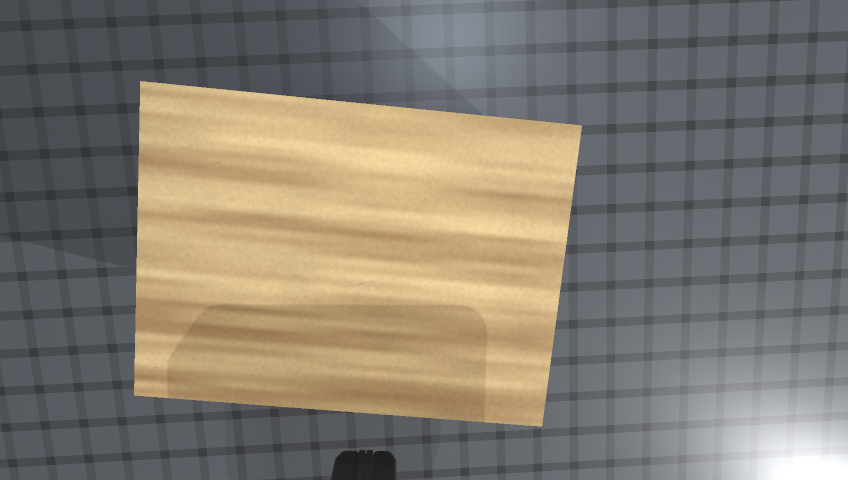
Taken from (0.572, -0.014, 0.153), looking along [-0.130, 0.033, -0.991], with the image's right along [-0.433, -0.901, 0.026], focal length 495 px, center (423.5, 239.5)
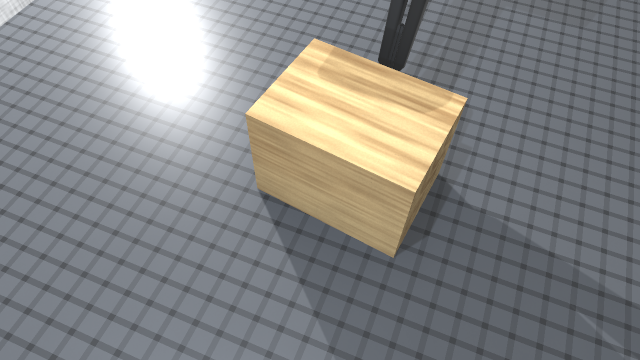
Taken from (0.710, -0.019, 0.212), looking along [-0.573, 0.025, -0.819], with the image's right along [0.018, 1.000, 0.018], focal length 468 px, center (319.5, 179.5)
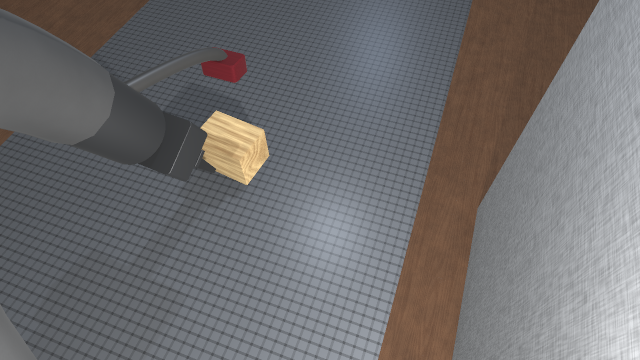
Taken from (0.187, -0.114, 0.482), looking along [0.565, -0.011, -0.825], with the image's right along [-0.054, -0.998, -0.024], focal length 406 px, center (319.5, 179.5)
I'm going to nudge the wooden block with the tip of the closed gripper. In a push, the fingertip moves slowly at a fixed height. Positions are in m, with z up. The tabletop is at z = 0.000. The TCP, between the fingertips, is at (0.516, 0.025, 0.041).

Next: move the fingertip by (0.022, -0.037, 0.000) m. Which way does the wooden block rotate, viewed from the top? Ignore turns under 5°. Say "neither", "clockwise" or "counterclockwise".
counterclockwise

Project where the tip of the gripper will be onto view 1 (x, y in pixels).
(467, 312)

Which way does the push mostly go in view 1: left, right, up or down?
up

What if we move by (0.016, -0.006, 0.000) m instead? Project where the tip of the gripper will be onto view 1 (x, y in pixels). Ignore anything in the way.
(358, 391)

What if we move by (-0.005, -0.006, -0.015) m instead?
(398, 433)
